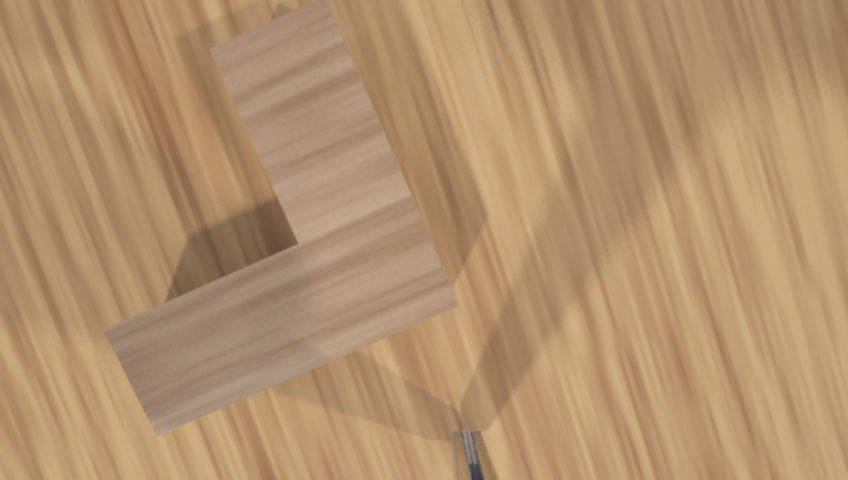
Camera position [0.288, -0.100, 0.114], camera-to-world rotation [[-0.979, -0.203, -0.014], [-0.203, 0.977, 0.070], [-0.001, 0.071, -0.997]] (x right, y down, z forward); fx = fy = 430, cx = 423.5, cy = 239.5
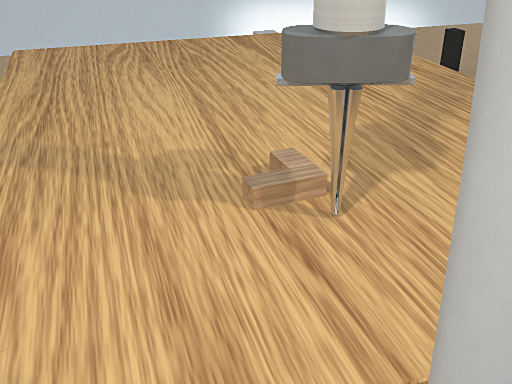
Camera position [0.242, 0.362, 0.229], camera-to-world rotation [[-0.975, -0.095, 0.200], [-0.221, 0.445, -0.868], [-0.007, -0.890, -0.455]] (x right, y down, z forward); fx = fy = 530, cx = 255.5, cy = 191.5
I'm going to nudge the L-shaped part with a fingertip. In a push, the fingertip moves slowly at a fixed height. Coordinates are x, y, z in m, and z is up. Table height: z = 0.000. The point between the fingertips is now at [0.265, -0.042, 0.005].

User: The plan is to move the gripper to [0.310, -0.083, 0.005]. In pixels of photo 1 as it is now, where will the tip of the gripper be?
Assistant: [327, 259]

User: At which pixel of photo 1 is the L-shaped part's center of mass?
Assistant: [305, 241]

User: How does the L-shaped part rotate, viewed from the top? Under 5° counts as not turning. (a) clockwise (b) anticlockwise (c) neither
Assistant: c
